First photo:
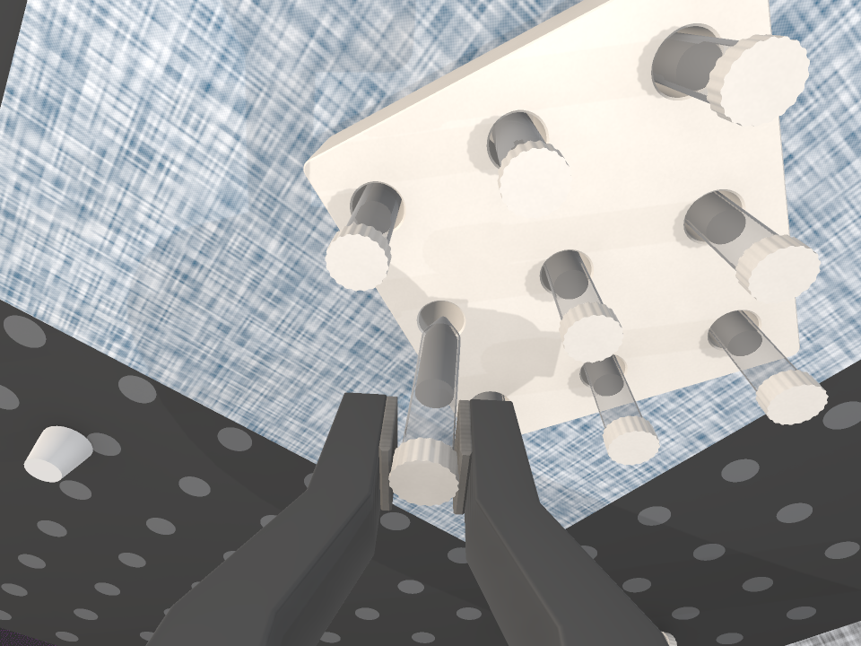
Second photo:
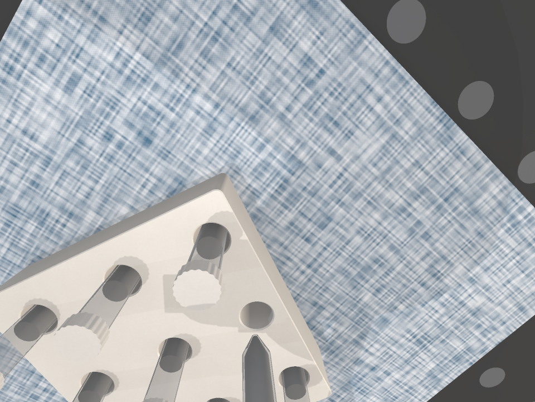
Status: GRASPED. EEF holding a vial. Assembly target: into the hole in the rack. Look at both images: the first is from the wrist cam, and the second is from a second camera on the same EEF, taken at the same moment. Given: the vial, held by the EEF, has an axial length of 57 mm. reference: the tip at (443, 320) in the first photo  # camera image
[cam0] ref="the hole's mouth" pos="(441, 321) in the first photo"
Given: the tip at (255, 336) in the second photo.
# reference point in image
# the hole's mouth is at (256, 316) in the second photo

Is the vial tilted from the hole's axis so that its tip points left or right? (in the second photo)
left

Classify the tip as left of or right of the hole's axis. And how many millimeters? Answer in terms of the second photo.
0.8 mm left

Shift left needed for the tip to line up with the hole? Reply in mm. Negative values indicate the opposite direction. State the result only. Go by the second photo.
-0.8

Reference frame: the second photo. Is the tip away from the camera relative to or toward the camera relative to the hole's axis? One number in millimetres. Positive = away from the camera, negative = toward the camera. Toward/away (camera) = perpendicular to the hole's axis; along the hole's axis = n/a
4.7

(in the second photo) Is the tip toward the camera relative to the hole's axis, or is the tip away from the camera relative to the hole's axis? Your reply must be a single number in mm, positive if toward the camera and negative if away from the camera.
-4.7
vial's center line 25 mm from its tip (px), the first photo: (436, 375)
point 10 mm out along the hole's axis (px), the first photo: (440, 340)
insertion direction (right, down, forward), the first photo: [0.05, -0.56, 0.83]
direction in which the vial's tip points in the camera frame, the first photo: [0.09, -0.55, 0.83]
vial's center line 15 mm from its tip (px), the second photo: (257, 368)
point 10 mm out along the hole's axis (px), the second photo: (257, 333)
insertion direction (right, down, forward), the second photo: [-0.05, -0.31, 0.95]
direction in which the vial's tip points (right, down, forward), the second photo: [-0.09, -0.32, 0.94]
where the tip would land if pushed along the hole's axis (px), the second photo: (254, 325)
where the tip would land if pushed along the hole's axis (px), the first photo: (443, 308)
